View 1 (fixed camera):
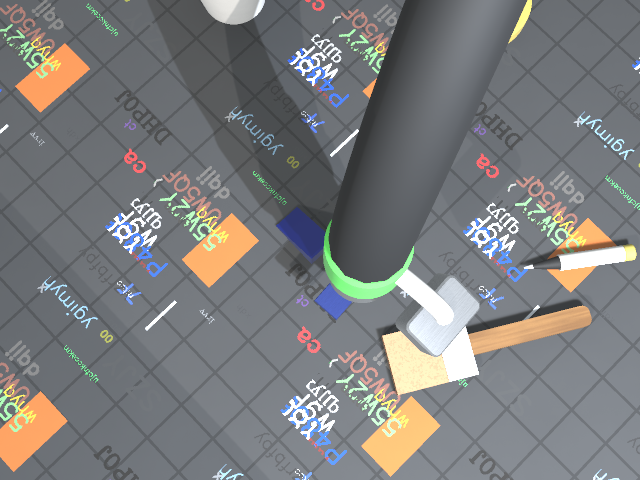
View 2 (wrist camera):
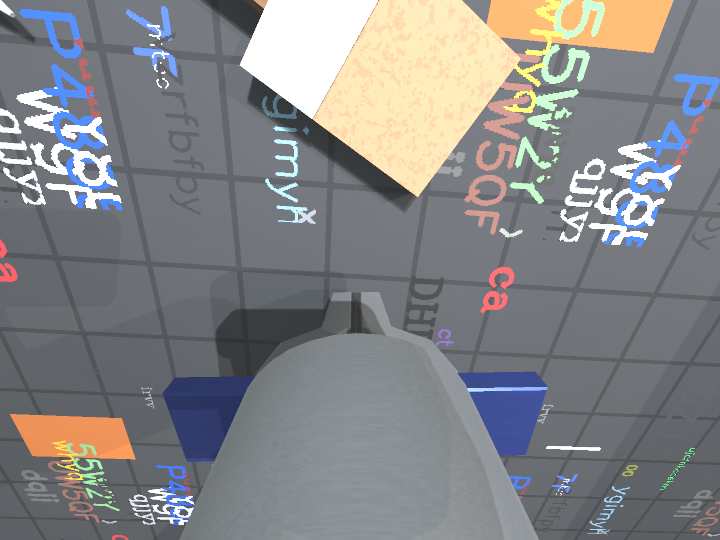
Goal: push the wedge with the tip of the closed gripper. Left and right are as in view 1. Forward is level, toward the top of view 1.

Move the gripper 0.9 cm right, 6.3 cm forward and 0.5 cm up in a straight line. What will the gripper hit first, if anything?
Nothing
